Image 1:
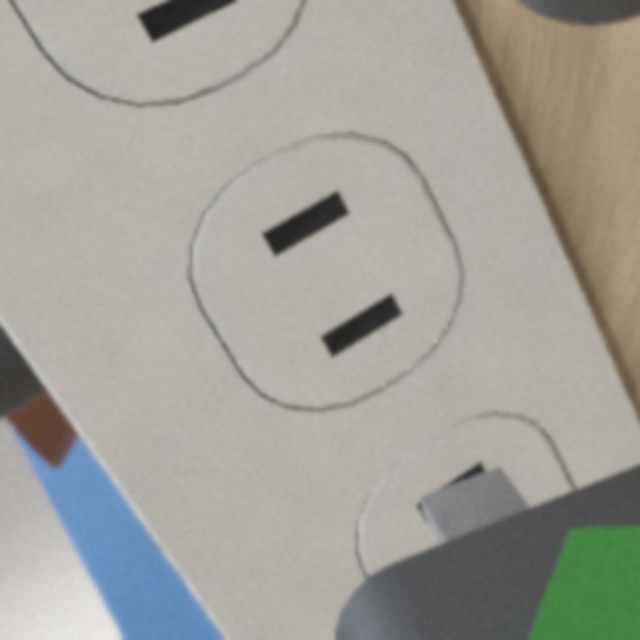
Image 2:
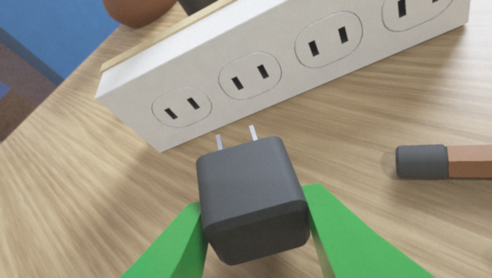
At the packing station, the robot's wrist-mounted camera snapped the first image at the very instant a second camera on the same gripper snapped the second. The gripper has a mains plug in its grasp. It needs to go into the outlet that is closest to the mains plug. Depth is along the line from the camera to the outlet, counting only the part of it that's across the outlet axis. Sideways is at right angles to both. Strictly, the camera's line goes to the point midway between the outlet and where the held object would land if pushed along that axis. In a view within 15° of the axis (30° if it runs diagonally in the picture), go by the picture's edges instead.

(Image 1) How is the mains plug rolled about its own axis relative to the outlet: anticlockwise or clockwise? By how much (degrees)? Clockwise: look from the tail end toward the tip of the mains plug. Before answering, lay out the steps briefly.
Across its tip, its midline runs from (434, 575) to (512, 543)
Matched to the outlet, that would run from (437, 584) to (509, 534)
So it's rolled about 16° clockwise
=> clockwise, 16°

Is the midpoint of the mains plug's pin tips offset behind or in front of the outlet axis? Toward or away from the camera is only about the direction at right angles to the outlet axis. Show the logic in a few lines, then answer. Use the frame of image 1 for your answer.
Image 1: tip at (473, 559), outlet at (335, 275)
Image 2: tip at (235, 135), outlet at (250, 77)
Let g be the gap along the axis, d the offset away from image 1's camera, and s the offset to the right in image 1
s ≈ -3.5 mm
In image 1 it looks 24.1 mm out along the axis: 0.51 g + 0.86 d + 0.02 s = 24.1
In image 2 it looks -9.3 mm across the axis (right is positive): -0.94 d + 0.35 s = -9.3
Solving: g = 32.9 mm, d = 8.6 mm
=> behind

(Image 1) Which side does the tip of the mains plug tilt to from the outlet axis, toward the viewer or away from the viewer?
away
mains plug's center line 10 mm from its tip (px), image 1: (518, 631)
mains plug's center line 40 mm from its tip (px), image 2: (259, 230)
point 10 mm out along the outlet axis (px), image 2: (252, 91)
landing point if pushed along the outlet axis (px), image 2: (229, 81)
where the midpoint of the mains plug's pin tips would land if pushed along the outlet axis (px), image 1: (345, 361)

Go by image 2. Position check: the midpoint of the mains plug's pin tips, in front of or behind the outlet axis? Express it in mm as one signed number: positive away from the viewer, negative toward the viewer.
0.2

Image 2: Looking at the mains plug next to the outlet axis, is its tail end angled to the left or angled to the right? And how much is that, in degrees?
right, 6°

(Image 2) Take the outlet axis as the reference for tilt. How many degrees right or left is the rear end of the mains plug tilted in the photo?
6° right.
